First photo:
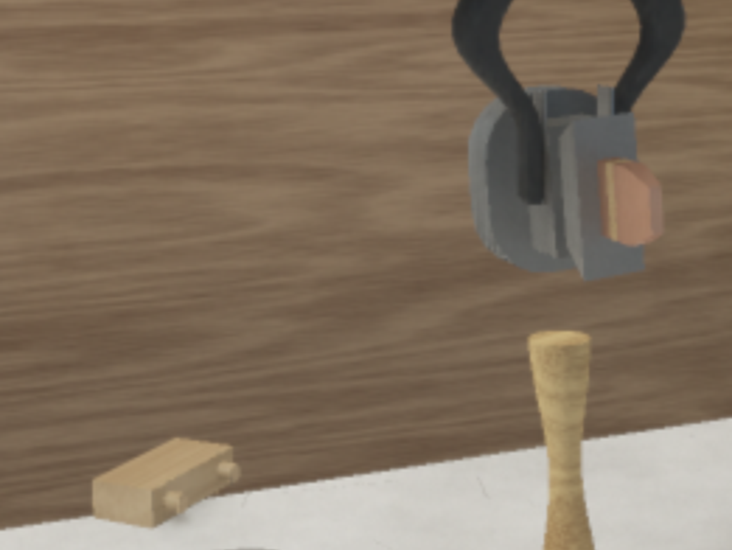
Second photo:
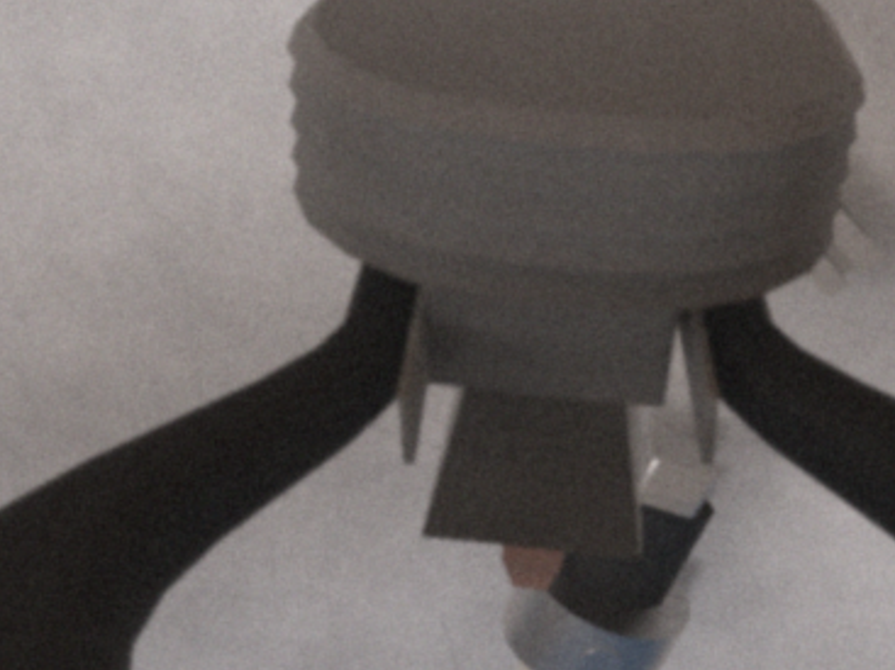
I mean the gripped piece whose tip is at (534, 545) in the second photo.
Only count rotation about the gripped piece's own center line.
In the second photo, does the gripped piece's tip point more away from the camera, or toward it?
Away
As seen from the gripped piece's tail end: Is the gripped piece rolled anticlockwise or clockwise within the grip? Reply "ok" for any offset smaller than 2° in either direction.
Clockwise
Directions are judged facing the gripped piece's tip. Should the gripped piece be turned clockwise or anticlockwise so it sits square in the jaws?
Clockwise
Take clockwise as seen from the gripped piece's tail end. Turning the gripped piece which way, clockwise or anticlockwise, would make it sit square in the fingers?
Anticlockwise
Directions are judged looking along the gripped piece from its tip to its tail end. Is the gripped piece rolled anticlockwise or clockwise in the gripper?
Anticlockwise
